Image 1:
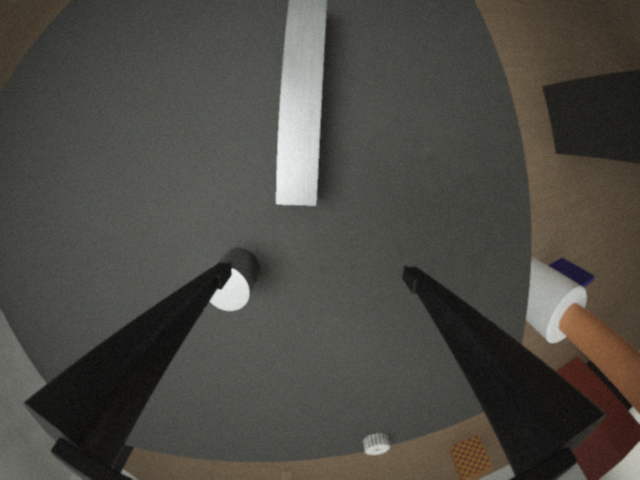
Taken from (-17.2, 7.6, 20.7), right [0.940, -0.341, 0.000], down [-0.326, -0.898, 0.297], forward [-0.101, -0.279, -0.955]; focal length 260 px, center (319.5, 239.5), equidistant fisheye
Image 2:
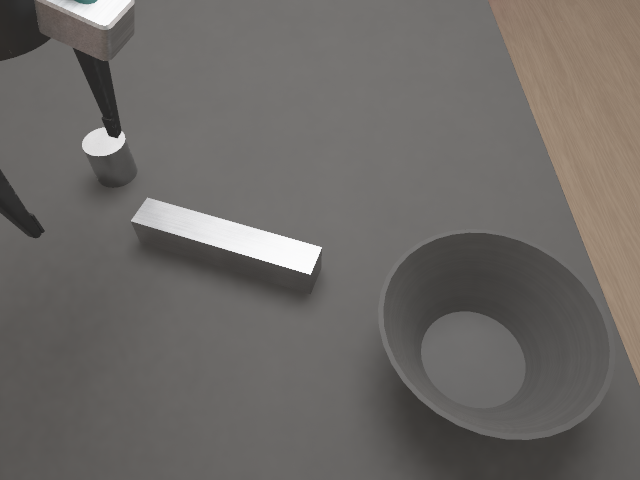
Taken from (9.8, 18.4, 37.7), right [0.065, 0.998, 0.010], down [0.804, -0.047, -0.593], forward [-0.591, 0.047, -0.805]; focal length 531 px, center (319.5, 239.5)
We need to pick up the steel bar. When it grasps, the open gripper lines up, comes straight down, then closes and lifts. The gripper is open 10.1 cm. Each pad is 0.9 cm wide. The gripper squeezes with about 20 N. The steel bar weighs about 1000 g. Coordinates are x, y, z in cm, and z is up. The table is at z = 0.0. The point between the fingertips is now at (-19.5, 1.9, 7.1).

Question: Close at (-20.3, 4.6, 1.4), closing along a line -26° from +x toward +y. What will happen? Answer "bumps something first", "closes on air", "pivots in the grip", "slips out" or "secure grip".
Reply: closes on air
